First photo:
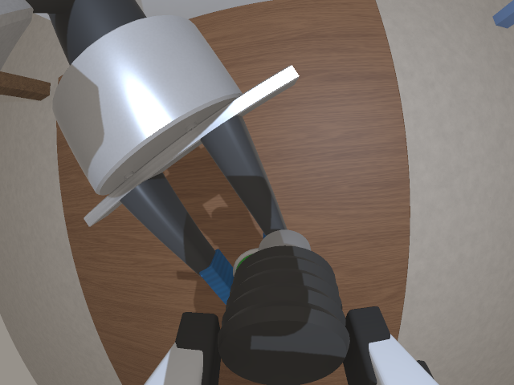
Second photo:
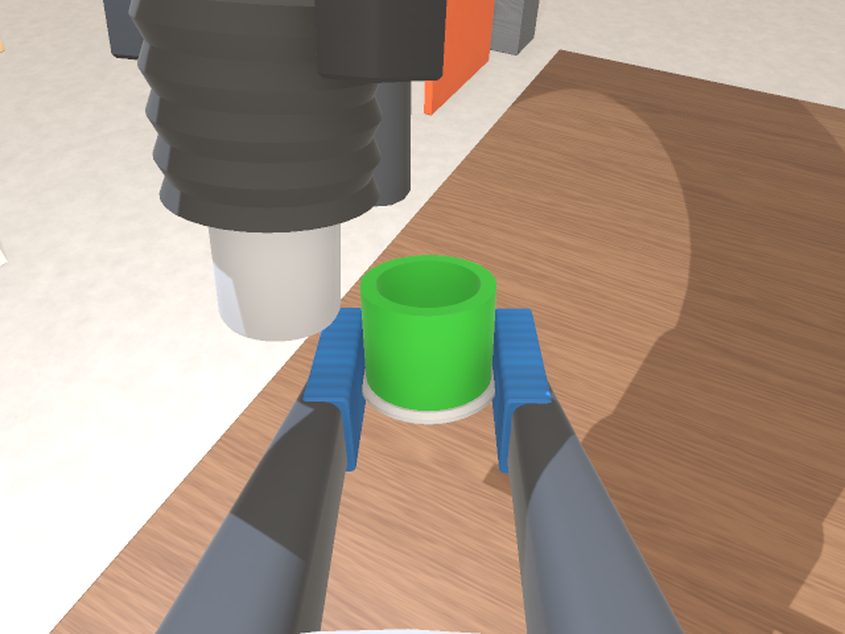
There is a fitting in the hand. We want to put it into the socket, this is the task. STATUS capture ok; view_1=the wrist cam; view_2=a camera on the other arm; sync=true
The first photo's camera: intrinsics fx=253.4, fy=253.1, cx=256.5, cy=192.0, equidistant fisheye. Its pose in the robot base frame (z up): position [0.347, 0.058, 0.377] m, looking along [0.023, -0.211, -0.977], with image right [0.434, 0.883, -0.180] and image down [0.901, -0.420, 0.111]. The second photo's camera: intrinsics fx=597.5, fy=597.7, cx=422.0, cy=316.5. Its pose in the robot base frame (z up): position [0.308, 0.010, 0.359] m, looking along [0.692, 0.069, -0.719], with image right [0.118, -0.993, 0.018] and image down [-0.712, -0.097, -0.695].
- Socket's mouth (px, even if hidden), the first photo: [262, 302]
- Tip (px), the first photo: [284, 251]
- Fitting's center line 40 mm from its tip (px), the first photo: [283, 343]
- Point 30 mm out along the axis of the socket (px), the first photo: [264, 358]
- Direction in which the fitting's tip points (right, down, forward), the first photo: [0.09, -0.34, 0.94]
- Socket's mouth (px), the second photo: [428, 282]
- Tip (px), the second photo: [281, 309]
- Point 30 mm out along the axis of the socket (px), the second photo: [427, 124]
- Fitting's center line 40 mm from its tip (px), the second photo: [264, 33]
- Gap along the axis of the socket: 6.2 mm
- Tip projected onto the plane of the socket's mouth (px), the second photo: [285, 342]
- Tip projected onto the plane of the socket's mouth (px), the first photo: [283, 242]
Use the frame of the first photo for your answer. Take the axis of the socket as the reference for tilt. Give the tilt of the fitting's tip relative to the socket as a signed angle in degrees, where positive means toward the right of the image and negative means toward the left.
+5.5°
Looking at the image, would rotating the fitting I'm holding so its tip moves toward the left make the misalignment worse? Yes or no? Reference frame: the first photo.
No
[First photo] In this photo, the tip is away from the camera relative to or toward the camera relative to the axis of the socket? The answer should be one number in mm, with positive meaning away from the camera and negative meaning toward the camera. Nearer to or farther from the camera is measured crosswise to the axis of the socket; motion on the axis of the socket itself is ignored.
-30.4
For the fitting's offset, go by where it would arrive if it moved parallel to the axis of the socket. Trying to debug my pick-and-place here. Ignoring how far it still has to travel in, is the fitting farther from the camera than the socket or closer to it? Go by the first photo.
Closer
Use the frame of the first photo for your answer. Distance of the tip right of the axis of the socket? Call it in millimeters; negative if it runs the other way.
10.2
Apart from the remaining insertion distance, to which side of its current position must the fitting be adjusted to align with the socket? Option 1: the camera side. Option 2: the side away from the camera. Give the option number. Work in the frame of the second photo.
2
